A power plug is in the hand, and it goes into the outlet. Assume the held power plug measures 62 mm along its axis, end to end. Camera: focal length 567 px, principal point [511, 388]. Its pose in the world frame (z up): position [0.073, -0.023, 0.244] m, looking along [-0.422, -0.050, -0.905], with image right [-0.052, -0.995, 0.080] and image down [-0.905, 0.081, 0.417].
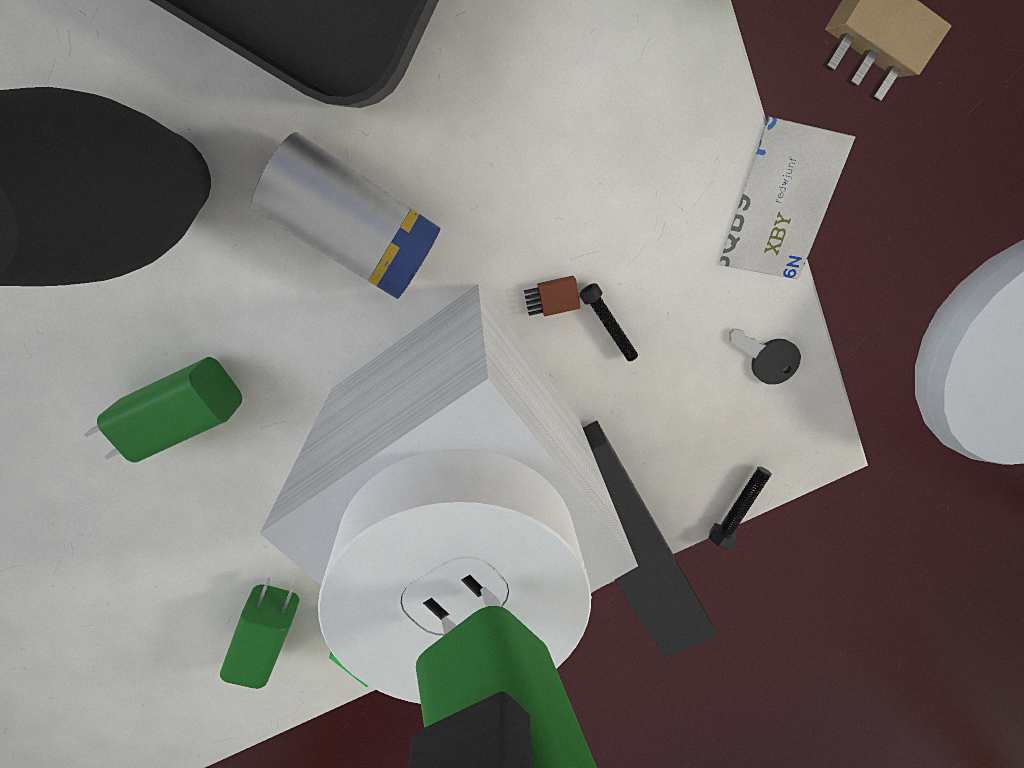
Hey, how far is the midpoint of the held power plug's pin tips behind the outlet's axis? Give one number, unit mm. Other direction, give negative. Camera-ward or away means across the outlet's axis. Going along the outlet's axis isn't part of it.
-1.3
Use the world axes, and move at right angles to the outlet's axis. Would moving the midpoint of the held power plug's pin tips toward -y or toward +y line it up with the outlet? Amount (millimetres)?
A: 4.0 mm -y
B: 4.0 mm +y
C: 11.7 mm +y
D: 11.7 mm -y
B
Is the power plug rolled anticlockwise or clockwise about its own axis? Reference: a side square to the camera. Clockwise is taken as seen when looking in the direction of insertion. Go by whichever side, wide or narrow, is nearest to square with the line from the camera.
anticlockwise
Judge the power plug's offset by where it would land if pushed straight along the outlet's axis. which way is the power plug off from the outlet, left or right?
right
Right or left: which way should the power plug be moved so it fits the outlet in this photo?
left
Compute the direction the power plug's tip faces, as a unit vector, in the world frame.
[-0.01, 0.19, -0.98]
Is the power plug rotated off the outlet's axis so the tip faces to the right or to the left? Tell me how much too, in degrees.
10.9° left
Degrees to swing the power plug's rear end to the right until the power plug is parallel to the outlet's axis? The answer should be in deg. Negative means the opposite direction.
-10.9
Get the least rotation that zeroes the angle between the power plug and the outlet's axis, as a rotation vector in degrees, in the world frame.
[-11, 0, 0]
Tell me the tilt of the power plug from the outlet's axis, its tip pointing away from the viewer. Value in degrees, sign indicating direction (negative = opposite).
1.5
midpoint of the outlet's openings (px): [455, 597]
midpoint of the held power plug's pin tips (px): [469, 608]
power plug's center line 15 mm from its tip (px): [482, 654]
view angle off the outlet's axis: 44.8°
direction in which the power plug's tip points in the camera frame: [-0.27, -0.39, 0.88]
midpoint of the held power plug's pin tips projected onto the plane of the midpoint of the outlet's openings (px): [469, 593]
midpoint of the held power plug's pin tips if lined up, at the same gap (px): [454, 612]
